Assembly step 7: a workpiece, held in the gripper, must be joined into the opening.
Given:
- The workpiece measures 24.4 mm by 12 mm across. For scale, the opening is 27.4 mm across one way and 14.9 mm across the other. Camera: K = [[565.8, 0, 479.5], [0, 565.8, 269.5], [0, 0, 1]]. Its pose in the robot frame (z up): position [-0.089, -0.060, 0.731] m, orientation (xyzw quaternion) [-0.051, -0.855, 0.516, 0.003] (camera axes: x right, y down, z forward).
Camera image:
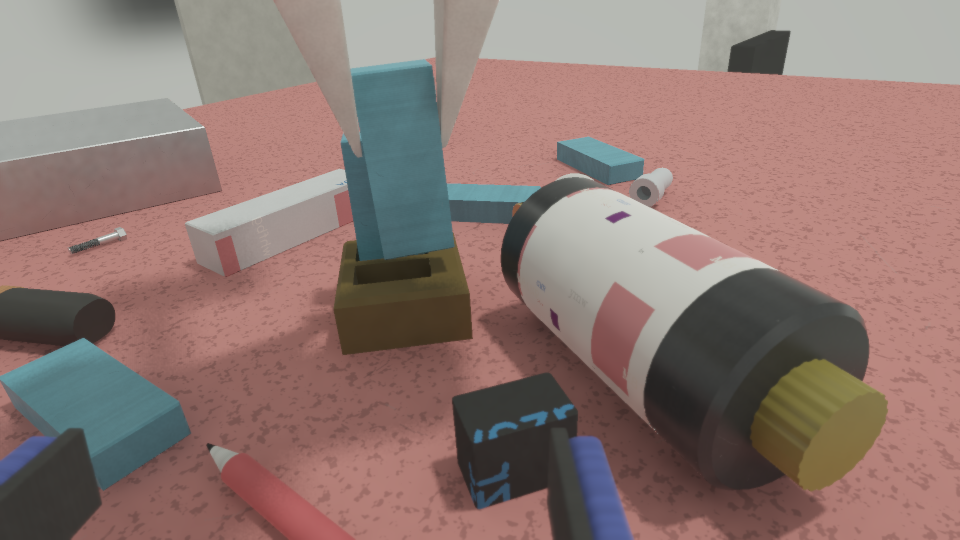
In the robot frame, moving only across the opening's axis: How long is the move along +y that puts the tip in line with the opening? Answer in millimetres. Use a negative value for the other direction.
-0.3
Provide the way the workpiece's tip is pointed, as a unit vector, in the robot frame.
[-0.04, 0.00, -1.00]
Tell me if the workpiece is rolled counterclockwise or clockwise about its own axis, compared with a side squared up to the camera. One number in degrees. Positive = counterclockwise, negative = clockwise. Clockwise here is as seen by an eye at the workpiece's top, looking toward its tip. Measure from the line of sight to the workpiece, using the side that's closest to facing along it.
4
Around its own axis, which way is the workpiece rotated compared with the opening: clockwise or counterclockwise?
counterclockwise
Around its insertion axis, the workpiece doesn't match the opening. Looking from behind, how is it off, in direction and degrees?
Counter-clockwise by 5°
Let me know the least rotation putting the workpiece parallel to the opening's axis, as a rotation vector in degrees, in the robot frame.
[0, -2, 0]
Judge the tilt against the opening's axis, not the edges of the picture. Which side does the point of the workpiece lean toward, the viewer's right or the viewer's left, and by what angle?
The viewer's right, 2°
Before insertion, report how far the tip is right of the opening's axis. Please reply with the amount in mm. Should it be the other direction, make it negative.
9.9
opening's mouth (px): (392, 271)
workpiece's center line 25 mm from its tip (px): (407, 180)
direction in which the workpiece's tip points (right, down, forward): [0.09, 0.88, 0.47]
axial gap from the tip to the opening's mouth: 8.6 mm
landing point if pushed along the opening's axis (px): (420, 269)
